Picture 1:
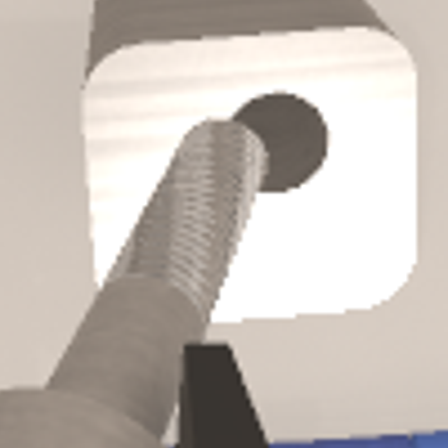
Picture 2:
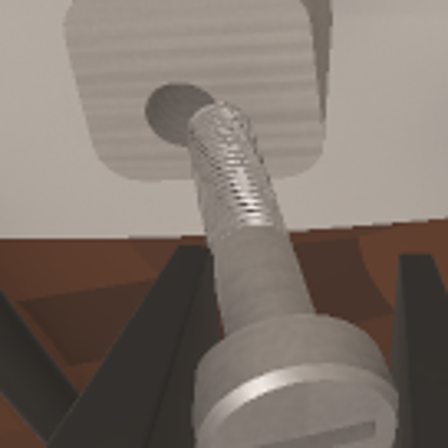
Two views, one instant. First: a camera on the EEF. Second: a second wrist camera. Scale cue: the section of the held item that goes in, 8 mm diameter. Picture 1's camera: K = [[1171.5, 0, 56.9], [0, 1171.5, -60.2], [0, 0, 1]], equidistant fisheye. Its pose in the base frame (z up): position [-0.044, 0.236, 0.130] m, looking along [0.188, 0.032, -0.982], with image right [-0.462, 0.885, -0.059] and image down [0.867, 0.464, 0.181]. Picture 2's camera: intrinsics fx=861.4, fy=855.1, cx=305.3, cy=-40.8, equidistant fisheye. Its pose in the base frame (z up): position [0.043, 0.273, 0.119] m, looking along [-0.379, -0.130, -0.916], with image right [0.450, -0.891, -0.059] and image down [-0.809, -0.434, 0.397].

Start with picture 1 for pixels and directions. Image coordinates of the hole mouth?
(276, 143)

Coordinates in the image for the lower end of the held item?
(223, 157)

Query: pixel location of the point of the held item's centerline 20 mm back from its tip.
(167, 280)

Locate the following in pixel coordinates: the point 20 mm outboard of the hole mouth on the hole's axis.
(308, 239)

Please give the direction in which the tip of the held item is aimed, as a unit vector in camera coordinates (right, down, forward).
[0.32, -0.27, 0.91]

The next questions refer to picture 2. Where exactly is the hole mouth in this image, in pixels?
(183, 115)

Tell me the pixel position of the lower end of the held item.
(219, 130)

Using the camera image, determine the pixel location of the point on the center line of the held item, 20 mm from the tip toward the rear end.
(243, 224)

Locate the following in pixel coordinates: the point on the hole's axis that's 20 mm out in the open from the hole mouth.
(149, 220)

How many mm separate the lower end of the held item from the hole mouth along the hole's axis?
3 mm

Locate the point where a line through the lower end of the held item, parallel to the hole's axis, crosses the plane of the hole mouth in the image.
(222, 116)

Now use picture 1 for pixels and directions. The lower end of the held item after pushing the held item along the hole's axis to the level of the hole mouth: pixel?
(220, 144)

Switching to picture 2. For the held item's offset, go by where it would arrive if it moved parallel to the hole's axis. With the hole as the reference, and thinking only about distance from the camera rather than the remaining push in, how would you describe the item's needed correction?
Further from the camera

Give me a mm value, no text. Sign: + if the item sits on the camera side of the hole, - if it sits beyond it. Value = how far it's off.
2

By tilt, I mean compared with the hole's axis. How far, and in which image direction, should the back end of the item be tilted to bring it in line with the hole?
13° to the left

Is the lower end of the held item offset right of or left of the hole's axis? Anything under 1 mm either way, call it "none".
Right

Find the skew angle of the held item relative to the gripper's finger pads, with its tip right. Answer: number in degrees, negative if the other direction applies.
-15

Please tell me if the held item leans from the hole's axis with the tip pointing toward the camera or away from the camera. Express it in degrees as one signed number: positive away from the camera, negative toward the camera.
11

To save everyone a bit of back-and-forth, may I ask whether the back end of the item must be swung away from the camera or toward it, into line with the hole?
Away
